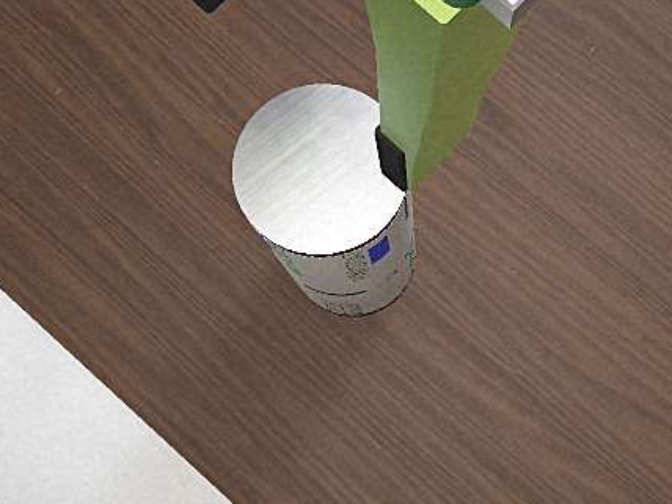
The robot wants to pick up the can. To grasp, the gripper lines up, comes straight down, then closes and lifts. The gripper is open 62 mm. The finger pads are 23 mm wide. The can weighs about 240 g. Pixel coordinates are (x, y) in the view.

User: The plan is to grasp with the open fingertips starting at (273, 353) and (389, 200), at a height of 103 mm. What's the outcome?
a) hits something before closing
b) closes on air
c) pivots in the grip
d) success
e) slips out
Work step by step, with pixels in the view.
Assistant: Way in: a finger hits the can at (367, 130).
Answer: a
